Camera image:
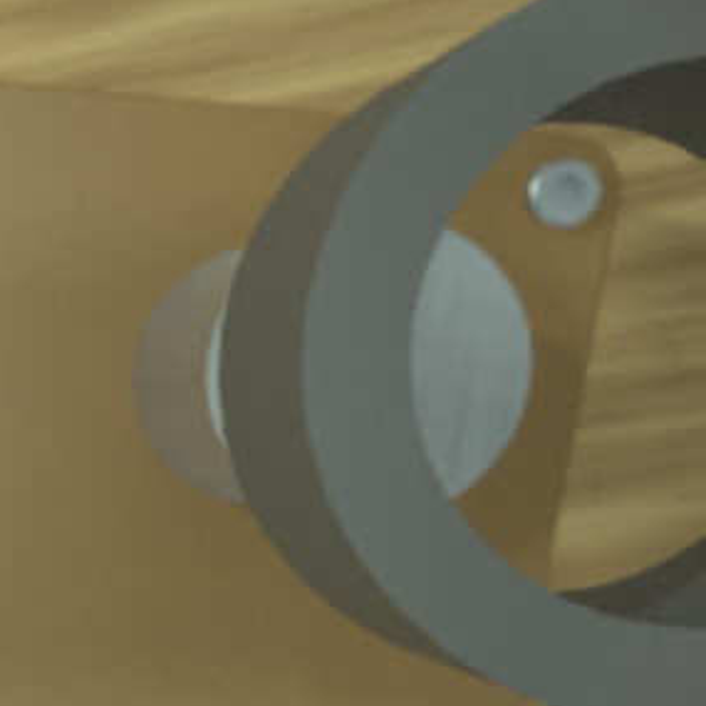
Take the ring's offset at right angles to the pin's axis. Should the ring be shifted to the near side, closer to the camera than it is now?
No

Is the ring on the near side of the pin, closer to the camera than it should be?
Yes

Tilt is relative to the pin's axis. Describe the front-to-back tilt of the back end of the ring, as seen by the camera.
Leaning toward the camera
